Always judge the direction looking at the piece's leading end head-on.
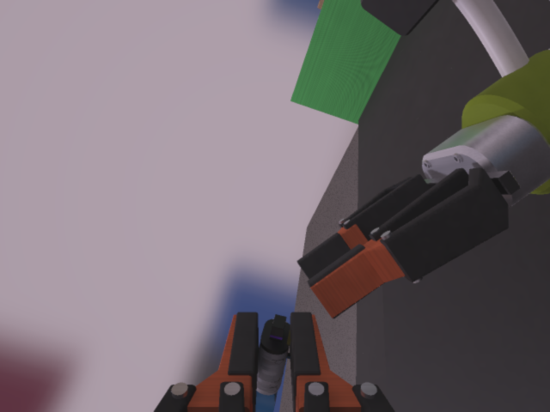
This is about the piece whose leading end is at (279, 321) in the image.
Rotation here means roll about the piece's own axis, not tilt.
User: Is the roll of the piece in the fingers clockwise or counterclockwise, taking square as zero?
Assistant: Clockwise
